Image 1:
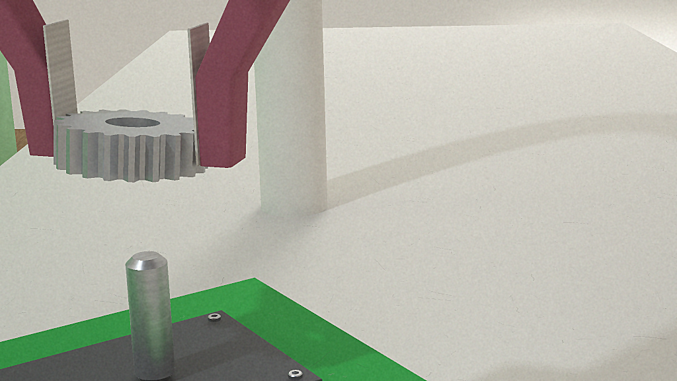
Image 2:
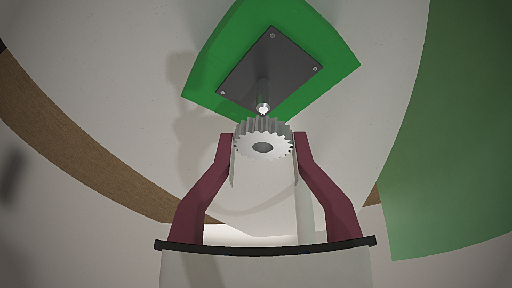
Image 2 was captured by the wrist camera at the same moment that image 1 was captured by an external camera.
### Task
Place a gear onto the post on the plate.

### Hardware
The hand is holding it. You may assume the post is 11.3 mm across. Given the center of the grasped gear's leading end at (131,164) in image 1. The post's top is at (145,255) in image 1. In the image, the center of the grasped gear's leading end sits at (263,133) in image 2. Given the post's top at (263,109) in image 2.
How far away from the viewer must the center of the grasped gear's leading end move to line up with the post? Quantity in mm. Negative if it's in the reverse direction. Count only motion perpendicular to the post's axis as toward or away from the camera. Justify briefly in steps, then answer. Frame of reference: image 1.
Image 1: leading end at (131,164), post at (145,255)
Image 2: leading end at (263,133), post at (263,109)
Let g be the gap along the axis, d the offset away from image 1's camera, and s the offset to the right in image 1
s ≈ -1.8 mm
In image 1 it looks 24.0 mm out along the axis: 0.94 g + 0.34 d = 24.0
In image 2 it looks -0.2 mm across the axis (right is positive): 0.47 d - 0.88 s = -0.2
Solving: g = 26.9 mm, d = -3.8 mm
Answer: 3.8
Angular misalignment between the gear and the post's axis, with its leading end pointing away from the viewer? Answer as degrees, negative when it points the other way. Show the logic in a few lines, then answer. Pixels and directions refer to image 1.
Leading end at (131,164)
10 mm back along its center line: (132,127)
If it were straight, that would be at (128,127)
The difference has a component of 0.3 px away from the viewer
At about 0.86 px/mm, that's 0.3 / 0.86 = 0.3 mm
Its tail end leans asin(0.3 / 10) = 2° that way, so its leading end points toward the viewer
Answer: -2
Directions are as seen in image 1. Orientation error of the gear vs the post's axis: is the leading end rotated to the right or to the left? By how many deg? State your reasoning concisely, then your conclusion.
Leading end at (131,164)
10 mm back along its center line: (132,127)
If it were straight, that would be at (128,127)
The difference has a component of 3.8 px to the right
At about 3.94 px/mm, that's 3.8 / 3.94 = 1.0 mm
Its tail end leans asin(1.0 / 10) = 6° that way, so its leading end points to the left
Answer: Left, 6°
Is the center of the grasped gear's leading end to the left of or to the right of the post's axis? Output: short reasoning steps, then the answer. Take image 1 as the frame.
Leading end at (131,164), post at (145,255)
Gap along the axis ≈ 26.8 mm
Pushed straight on, it lands at (139,261)
Its miss has a component of 6.7 px to the left
Scale that way ≈ 3.76 px/mm
Offset = 6.7 / 3.76 = 1.8 mm
Answer: Left
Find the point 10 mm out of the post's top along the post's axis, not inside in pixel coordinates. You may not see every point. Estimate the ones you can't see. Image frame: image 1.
(143,220)
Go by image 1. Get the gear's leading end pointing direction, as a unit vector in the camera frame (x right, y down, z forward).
[-0.07, 0.97, 0.23]
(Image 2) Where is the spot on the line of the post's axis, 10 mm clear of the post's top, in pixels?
(263,119)
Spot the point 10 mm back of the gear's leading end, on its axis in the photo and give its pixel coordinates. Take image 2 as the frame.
(262,145)
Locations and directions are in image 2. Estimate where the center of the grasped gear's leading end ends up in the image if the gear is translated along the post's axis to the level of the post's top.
(262,106)
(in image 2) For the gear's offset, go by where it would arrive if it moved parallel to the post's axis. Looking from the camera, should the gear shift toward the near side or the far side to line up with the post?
Far side
